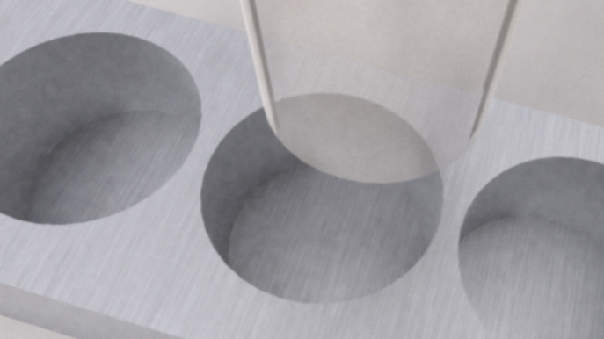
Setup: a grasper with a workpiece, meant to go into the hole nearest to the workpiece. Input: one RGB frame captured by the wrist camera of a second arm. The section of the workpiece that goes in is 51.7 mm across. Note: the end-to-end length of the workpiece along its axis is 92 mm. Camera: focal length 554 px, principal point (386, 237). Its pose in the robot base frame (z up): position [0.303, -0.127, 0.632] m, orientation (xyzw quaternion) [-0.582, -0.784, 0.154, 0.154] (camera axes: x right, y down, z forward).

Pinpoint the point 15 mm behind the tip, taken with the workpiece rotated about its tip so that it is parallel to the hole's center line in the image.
(379, 44)

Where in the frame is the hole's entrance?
(323, 188)

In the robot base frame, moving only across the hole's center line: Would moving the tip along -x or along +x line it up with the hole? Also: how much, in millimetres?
13.7 mm +x

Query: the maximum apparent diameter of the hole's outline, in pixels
242

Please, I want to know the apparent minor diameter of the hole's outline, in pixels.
210

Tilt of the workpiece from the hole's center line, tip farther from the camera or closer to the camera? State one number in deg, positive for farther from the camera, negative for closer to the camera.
-5

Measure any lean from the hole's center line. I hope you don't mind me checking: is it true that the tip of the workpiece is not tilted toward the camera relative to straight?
No

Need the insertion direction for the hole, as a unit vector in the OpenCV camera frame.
[-0.06, 0.42, 0.91]

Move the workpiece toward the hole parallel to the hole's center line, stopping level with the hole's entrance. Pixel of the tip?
(372, 156)

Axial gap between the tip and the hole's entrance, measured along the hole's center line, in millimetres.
27.2 mm

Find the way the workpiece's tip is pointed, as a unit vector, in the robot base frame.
[0.08, 0.03, -1.00]

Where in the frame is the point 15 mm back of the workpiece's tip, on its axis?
(379, 39)

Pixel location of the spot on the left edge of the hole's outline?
(201, 188)

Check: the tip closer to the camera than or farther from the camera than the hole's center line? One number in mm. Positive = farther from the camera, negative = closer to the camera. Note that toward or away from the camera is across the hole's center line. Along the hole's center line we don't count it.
10.2

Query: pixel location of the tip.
(376, 92)

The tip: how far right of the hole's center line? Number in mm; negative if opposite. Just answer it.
13.1

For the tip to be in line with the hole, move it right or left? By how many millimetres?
13.1 mm left

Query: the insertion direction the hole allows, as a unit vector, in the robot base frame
[0.00, 0.00, -1.00]
